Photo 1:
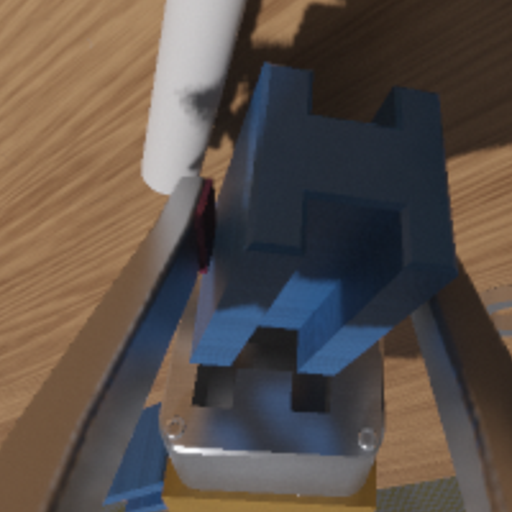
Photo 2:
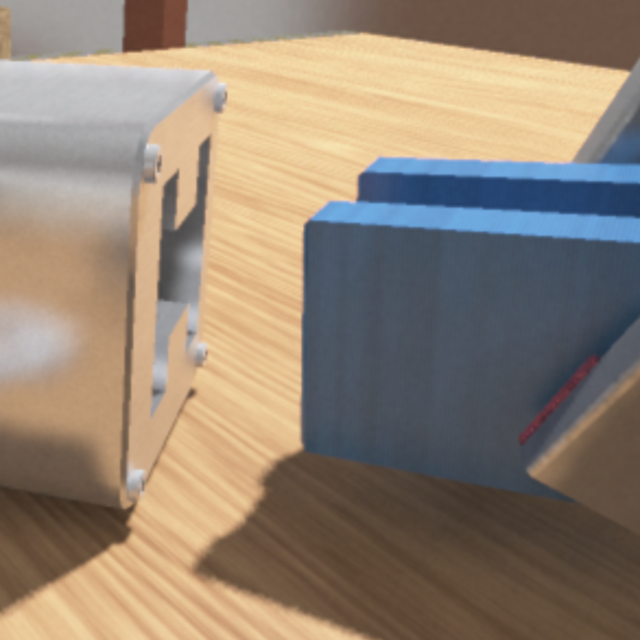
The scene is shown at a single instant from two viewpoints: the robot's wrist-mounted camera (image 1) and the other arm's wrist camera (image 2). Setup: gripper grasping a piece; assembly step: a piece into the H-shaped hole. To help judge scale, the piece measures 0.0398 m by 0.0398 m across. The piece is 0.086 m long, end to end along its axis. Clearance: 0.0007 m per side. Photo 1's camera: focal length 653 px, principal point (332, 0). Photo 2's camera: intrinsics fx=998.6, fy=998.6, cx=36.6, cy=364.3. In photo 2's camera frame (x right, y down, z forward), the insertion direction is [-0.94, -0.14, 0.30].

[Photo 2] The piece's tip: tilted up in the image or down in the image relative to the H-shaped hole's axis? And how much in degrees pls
0°

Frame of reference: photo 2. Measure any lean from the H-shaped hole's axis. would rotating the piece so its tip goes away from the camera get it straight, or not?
no

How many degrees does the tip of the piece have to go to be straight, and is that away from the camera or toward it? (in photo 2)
13°, toward the camera
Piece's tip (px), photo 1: (268, 293)
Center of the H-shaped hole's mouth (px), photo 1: (268, 336)
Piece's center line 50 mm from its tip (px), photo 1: (311, 227)
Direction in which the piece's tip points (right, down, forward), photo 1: [-0.27, 0.64, 0.72]
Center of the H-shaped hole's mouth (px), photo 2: (182, 269)
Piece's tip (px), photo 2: (336, 297)
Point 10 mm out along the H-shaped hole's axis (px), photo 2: (238, 275)
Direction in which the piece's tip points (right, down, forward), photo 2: [-0.85, -0.14, 0.51]
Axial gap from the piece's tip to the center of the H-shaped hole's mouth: 27 mm
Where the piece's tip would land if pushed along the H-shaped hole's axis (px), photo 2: (181, 279)
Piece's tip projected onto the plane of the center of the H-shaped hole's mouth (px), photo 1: (268, 329)
